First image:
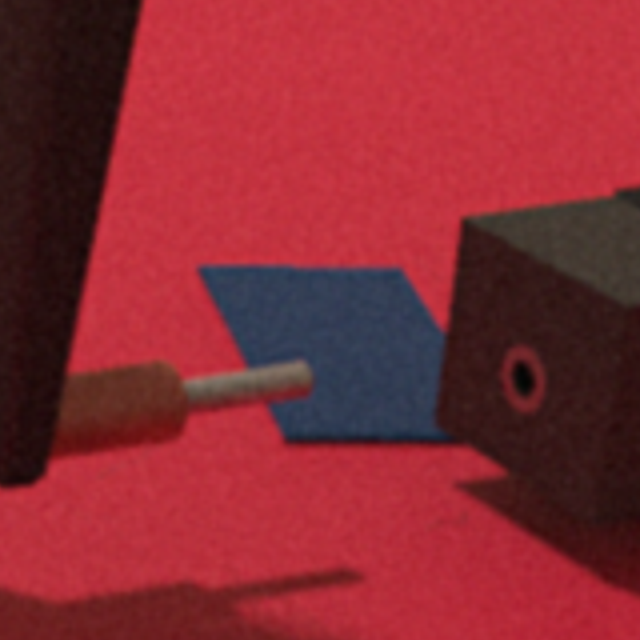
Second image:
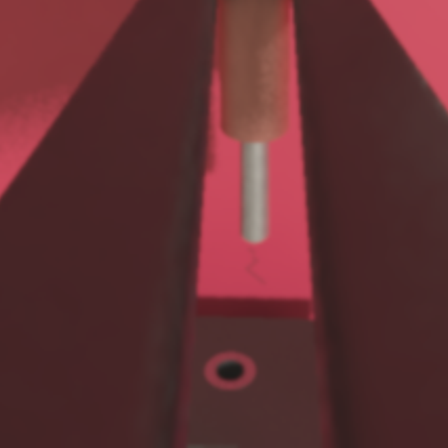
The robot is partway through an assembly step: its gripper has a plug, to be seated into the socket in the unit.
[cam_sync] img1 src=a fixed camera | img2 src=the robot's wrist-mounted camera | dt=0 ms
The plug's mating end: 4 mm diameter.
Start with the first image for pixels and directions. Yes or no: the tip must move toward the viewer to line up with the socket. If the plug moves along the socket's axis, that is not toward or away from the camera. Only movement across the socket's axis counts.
Yes

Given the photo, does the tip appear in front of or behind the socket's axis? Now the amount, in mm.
2 mm behind

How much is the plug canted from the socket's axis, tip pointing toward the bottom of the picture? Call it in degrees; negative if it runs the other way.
0
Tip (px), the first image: (307, 379)
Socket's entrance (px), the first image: (523, 379)
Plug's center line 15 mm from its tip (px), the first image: (190, 397)
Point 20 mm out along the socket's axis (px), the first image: (371, 402)
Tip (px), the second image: (254, 236)
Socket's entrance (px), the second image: (230, 370)
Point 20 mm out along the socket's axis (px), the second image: (229, 261)
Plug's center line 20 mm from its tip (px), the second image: (254, 111)
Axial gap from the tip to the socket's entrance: 26 mm
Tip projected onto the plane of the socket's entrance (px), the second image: (254, 382)
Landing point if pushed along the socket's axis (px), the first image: (506, 348)
